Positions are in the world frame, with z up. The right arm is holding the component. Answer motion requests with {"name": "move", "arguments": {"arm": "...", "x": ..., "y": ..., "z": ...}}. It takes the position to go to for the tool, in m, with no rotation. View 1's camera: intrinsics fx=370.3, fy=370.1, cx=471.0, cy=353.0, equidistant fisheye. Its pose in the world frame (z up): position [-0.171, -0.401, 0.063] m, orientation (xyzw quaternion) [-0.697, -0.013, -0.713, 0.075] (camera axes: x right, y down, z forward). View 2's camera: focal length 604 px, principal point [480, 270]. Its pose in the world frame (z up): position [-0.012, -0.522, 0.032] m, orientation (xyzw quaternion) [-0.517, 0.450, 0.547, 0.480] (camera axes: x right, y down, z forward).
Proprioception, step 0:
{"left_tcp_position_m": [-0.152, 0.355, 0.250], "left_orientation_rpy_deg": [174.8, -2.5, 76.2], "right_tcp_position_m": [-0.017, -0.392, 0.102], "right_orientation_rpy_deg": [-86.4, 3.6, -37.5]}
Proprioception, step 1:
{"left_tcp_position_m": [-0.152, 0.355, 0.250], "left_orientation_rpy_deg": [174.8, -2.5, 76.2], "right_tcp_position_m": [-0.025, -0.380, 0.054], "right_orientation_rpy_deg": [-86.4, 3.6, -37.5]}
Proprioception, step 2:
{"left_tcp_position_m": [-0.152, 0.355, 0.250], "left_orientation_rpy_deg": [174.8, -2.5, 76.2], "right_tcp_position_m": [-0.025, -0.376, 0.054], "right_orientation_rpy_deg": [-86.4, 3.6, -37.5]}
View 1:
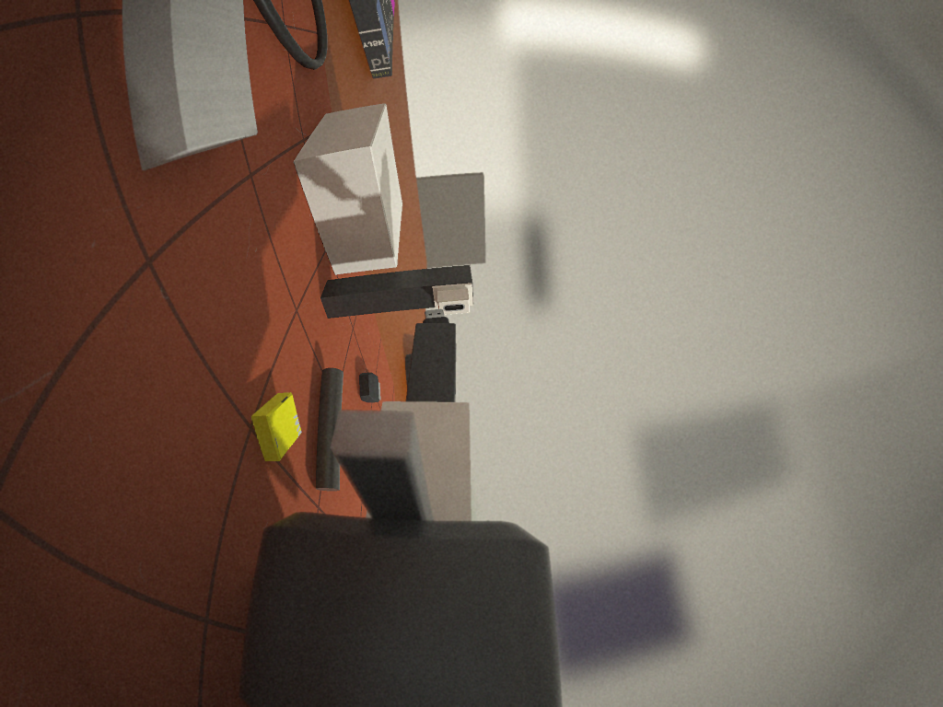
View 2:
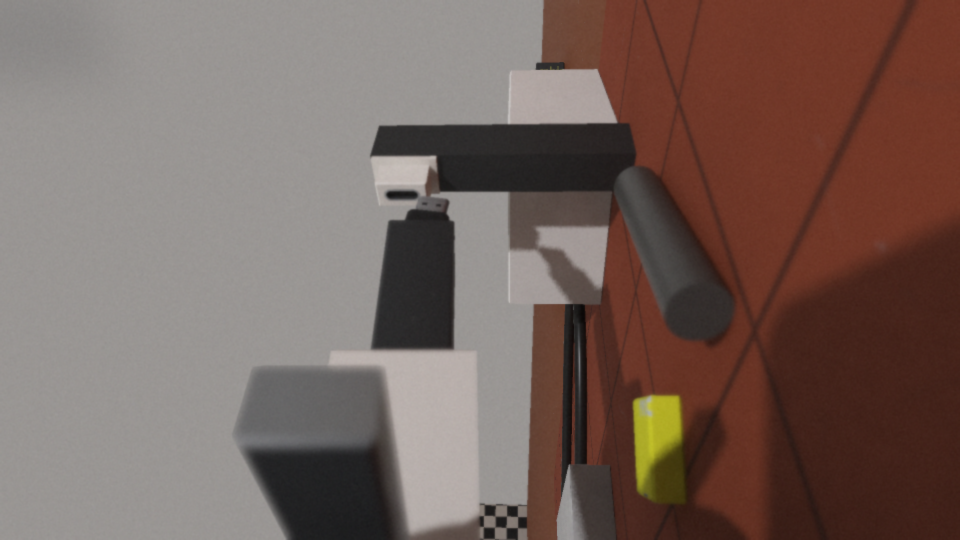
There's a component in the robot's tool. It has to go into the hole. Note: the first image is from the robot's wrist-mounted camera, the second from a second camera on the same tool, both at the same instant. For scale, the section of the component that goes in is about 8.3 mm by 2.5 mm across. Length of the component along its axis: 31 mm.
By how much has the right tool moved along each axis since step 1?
[0.000, 0.004, 0.000]
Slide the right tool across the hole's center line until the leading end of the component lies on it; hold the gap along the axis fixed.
{"name": "move", "arguments": {"arm": "right", "x": -0.025, "y": -0.376, "z": 0.063}}
